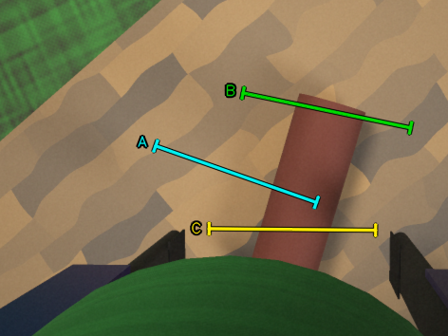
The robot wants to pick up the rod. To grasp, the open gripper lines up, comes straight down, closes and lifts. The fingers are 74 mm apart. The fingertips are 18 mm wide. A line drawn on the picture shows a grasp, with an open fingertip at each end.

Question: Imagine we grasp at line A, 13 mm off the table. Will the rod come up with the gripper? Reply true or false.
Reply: false
